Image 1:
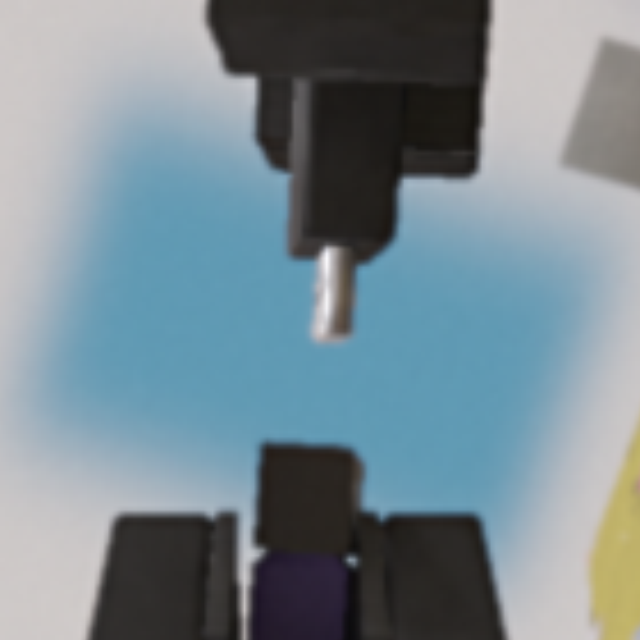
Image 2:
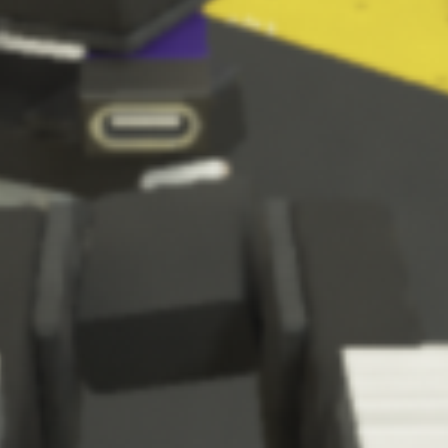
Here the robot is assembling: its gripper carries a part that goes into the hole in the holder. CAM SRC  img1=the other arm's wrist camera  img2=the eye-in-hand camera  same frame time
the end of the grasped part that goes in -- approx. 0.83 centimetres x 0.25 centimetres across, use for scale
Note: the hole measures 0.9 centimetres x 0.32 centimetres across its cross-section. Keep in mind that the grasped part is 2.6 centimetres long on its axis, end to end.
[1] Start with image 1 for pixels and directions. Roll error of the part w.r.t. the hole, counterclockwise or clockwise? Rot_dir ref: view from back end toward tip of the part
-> counterclockwise
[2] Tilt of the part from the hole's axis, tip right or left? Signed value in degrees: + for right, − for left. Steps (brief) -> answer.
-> Tip at [332, 339]
20 mm back along its center line: [347, 87]
If it were straight, that would be at [351, 93]
The difference has a component of 3.7 px left
At about 12.5 px/mm, that's 3.7 / 12.5 = 0.3 mm
Its back end leans asin(0.3 / 20) = 1° that way, so its tip points right
=> +1
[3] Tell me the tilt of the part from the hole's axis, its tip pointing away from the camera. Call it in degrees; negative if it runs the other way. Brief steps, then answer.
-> Tip at [332, 339]
20 mm back along its center line: [347, 87]
If it were straight, that would be at [351, 93]
The difference has a component of 7.1 px towards the camera
At about 4.35 px/mm, that's 7.1 / 4.35 = 1.6 mm
Its back end leans asin(1.6 / 20) = 5° that way, so its tip points away from the camera
=> +5
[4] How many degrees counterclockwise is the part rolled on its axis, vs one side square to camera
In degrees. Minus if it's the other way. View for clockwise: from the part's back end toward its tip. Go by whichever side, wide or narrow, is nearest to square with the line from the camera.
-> +7
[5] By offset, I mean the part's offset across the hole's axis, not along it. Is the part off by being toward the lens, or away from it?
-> Away from the lens, 3.7 mm.
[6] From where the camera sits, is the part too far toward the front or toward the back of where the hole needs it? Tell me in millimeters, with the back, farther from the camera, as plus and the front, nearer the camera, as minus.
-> +3.7 mm
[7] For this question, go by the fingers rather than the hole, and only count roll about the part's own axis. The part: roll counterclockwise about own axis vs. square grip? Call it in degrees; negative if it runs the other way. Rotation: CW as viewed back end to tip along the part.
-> +12
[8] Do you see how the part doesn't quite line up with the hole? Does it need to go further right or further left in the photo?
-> It needs to go further left.
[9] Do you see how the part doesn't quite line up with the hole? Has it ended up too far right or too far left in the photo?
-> It's ended up too far right.
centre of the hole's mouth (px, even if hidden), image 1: [315, 449]
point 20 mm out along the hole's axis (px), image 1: [334, 193]
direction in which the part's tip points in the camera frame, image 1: [-0.06, 1.00, 0.03]
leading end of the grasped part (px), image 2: [185, 176]
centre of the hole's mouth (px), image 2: [145, 126]
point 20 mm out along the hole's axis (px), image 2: [144, 239]
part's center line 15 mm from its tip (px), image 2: [174, 269]
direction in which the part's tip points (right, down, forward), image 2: [0.08, -0.53, 0.84]
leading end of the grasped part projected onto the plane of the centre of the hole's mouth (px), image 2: [183, 128]
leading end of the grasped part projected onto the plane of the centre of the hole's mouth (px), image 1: [324, 454]
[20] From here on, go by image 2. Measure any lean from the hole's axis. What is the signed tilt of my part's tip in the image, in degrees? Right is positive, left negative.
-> 5°
